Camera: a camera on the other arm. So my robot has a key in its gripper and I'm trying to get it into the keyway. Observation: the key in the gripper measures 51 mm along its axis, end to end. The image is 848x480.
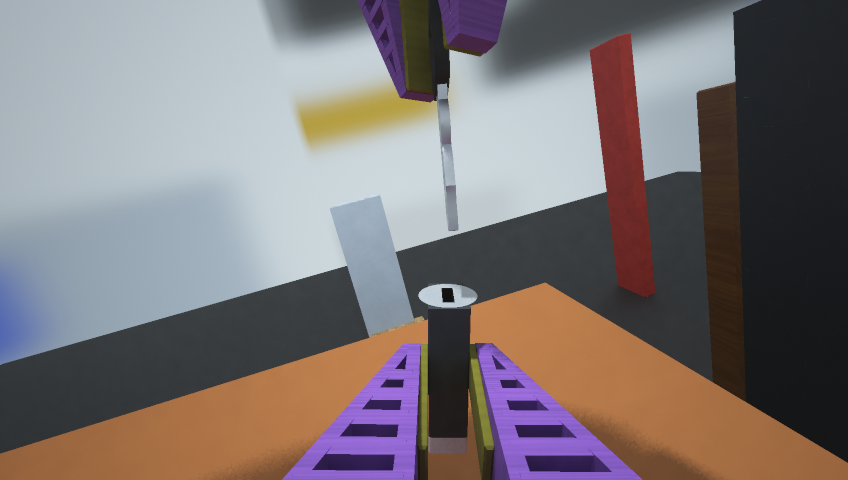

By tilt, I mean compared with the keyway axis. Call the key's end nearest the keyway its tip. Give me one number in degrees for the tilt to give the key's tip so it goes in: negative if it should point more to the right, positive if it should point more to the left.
+5°

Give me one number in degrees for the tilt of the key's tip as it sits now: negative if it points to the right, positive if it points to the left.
-5°

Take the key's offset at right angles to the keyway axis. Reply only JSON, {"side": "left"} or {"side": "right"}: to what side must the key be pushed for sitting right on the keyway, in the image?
{"side": "left"}

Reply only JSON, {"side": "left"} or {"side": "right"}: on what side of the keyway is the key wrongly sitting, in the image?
{"side": "right"}

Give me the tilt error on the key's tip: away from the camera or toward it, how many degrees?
Toward the camera, 17°

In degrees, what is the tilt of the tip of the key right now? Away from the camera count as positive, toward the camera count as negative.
-17°
